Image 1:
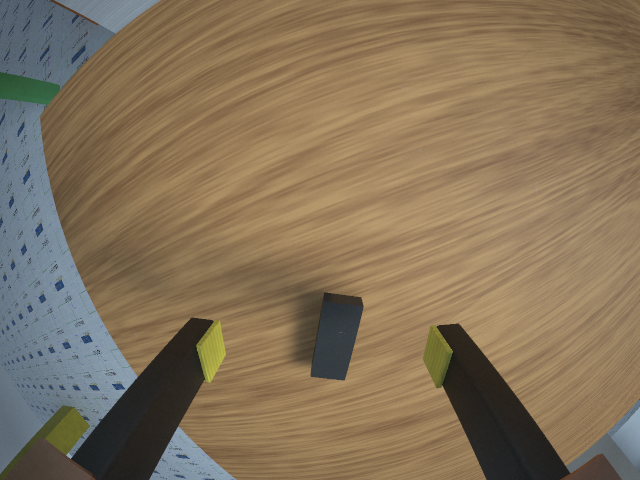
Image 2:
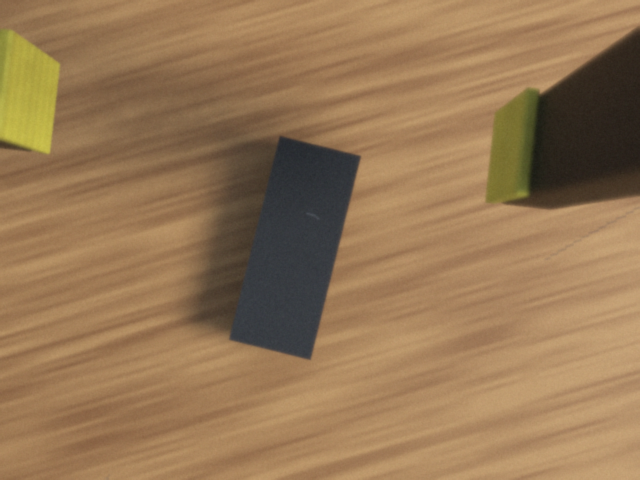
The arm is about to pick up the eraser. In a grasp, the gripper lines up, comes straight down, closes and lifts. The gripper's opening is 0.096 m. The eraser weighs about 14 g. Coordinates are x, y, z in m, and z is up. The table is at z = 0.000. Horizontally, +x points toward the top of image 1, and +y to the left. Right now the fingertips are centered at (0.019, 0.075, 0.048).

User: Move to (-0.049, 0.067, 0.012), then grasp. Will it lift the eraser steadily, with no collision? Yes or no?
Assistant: No
